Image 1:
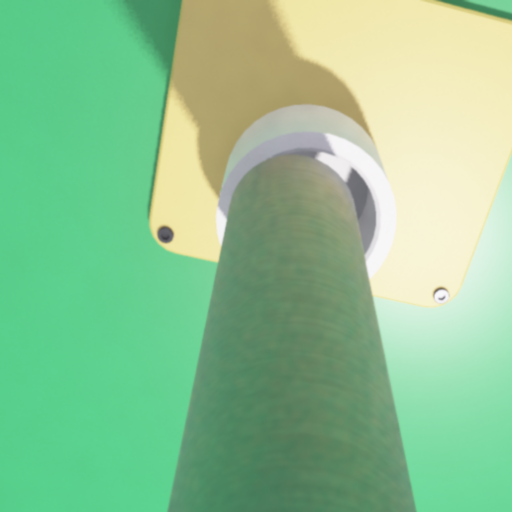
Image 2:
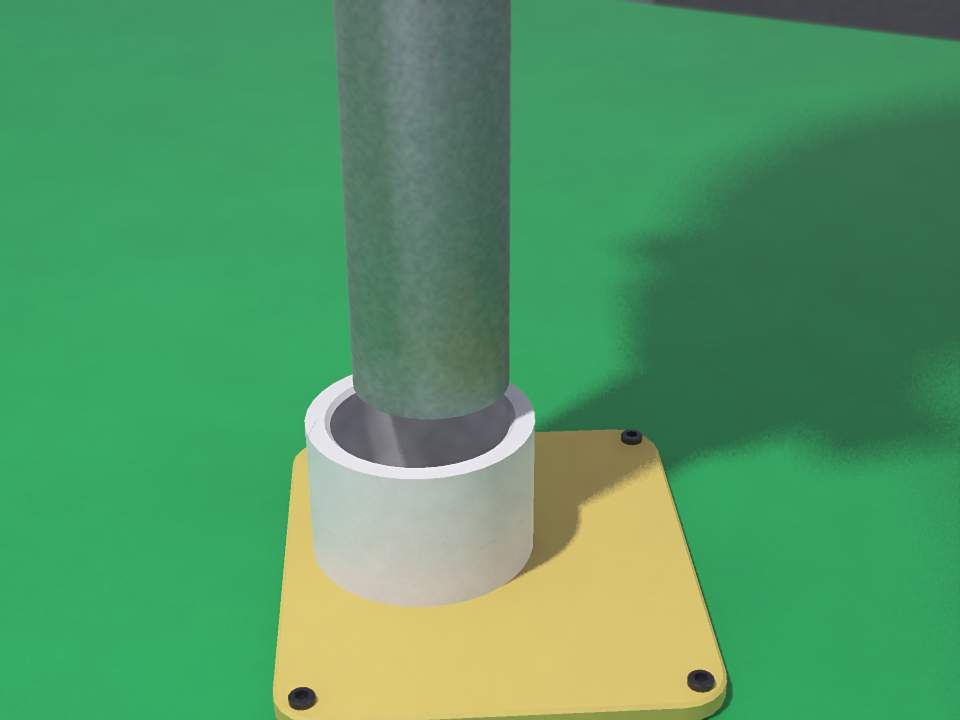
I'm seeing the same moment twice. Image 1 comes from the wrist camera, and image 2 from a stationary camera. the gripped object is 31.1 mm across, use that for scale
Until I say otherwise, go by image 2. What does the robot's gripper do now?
Move the gripped object 2 mm left and 4 mm towards the camera. Then slide it straight in.
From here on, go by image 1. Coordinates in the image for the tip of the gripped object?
(292, 218)
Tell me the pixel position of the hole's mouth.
(306, 222)
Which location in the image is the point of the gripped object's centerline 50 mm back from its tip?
(292, 306)
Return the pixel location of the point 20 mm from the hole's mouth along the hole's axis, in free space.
(307, 252)
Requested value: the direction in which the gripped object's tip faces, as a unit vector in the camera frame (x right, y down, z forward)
[0.00, -0.52, 0.86]
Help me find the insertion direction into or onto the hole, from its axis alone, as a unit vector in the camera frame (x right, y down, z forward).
[0.00, -0.52, 0.86]
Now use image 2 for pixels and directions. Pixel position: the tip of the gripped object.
(431, 379)
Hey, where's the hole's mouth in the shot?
(420, 416)
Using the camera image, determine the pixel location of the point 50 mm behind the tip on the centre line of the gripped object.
(425, 141)
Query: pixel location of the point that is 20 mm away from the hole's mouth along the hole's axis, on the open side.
(417, 326)
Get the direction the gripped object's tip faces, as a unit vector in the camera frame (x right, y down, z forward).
[0.01, 0.88, 0.48]
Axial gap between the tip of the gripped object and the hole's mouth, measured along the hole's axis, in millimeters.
6 mm
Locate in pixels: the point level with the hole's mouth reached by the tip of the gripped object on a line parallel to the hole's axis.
(431, 405)
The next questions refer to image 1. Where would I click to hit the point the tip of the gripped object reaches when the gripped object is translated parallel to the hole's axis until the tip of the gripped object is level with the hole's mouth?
(292, 210)
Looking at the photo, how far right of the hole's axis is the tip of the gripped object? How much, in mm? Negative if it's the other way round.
-4
